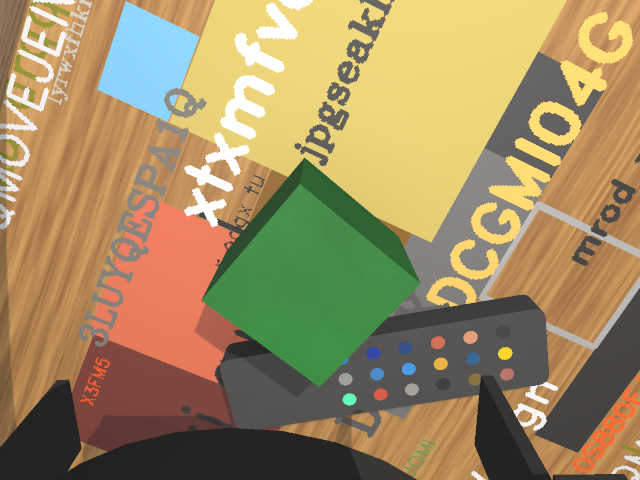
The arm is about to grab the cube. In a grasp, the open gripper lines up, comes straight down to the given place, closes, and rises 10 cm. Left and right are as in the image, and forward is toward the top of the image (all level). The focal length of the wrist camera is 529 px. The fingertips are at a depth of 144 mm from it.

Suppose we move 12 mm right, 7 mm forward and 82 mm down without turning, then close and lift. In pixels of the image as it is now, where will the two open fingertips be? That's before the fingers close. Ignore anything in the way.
(189, 277) and (451, 274)

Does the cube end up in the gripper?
Yes.
